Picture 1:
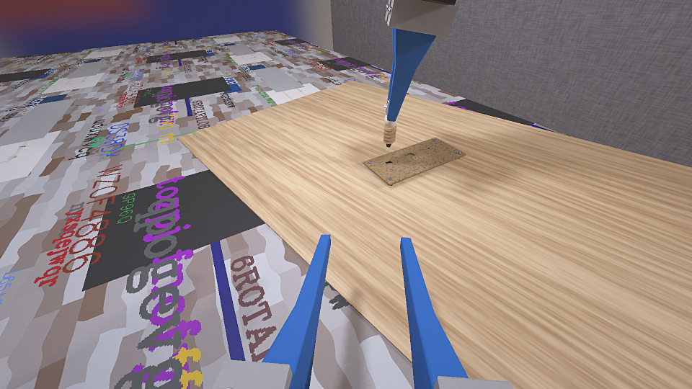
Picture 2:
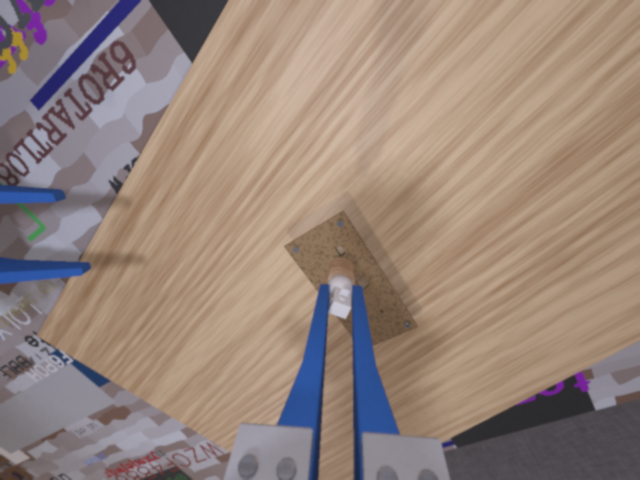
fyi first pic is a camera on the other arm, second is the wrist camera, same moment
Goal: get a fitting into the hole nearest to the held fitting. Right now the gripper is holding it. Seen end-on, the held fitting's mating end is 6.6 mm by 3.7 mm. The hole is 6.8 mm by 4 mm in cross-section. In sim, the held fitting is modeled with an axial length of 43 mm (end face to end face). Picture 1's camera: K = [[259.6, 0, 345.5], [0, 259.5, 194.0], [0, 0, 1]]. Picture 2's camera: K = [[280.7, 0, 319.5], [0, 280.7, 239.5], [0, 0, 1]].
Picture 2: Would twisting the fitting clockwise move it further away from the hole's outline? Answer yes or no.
No
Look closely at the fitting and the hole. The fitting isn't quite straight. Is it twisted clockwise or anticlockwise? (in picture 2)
anticlockwise
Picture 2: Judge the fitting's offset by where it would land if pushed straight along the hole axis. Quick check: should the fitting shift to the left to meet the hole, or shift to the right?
It should shift to the left.
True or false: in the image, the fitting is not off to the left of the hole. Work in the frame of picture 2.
True
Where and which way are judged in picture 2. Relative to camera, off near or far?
Near
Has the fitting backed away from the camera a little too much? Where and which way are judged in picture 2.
No
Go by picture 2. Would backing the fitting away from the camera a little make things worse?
No
